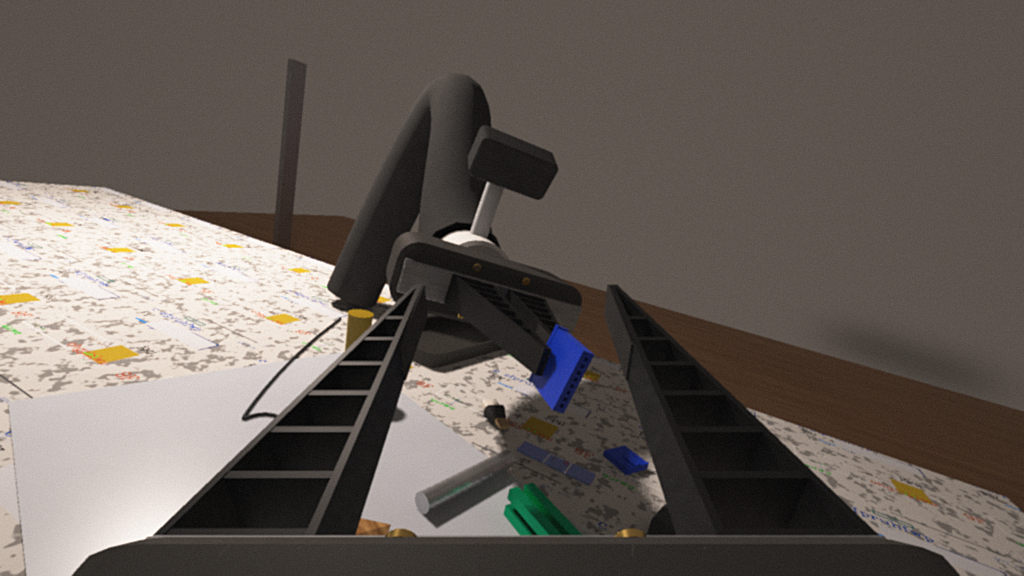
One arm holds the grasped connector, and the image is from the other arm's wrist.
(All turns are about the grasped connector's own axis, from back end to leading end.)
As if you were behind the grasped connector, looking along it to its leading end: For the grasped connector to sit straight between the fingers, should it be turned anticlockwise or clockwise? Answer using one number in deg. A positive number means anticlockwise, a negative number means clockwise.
-8
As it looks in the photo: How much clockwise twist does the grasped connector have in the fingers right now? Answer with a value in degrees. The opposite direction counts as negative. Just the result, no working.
+8
